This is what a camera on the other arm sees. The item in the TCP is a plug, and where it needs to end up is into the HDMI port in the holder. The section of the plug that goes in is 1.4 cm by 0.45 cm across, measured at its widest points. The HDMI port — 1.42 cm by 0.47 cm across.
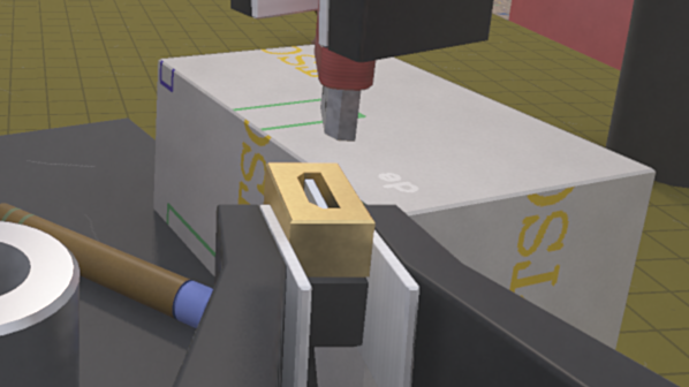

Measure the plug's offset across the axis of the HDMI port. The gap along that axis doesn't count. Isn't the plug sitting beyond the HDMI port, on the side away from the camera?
No

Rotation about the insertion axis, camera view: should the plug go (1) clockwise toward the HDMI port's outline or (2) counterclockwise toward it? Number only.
2

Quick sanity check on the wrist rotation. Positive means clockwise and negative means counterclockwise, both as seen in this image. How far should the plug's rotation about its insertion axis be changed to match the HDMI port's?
-9°

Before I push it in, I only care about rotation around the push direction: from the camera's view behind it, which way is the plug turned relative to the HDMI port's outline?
Clockwise

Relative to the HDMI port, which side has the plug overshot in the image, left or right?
Right

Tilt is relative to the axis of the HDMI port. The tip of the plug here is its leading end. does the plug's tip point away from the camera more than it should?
yes

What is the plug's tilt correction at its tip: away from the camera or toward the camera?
The tip needs 4° toward the camera.
